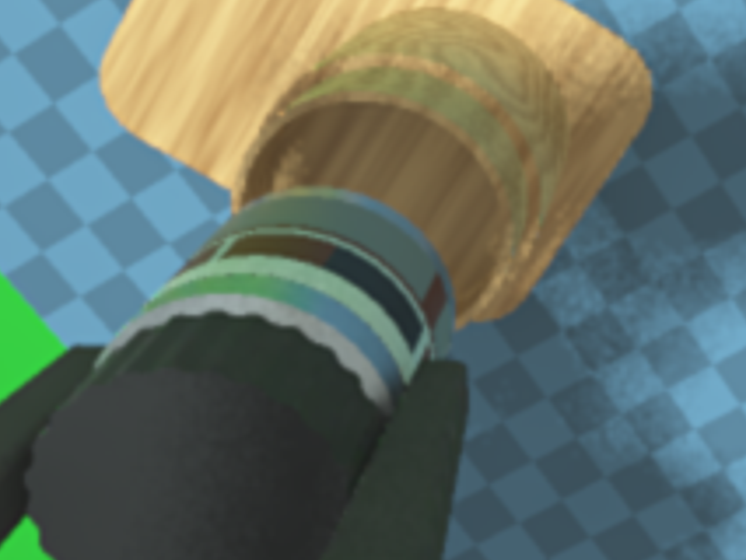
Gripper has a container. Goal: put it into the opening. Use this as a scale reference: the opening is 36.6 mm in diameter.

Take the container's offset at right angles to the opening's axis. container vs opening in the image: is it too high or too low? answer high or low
low
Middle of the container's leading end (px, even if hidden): [332, 298]
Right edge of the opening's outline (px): [502, 223]
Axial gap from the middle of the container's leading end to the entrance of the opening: 19.0 mm
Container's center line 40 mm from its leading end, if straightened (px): [209, 467]
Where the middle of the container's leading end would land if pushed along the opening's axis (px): [373, 241]
